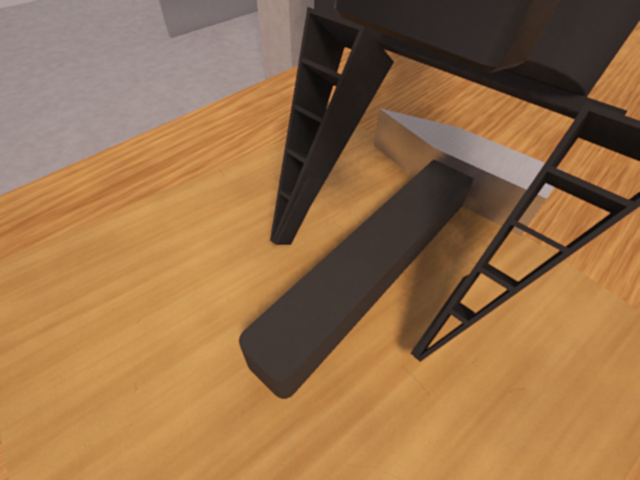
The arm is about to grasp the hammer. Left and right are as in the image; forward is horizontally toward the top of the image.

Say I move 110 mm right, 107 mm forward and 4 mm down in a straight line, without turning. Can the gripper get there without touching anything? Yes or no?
No
